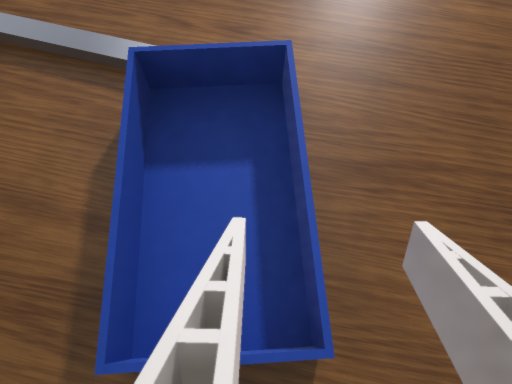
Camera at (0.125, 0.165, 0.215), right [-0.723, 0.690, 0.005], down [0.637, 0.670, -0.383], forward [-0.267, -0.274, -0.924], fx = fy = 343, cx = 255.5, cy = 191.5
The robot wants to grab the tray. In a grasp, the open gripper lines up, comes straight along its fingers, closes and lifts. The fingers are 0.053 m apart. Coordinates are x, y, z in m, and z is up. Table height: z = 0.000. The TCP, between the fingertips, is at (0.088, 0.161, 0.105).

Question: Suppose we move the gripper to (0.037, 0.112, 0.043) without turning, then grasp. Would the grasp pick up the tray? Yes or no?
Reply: Yes

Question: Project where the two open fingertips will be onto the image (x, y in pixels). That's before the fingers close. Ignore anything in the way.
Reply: (255, 147) and (347, 149)

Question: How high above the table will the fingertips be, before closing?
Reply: 0.043 m
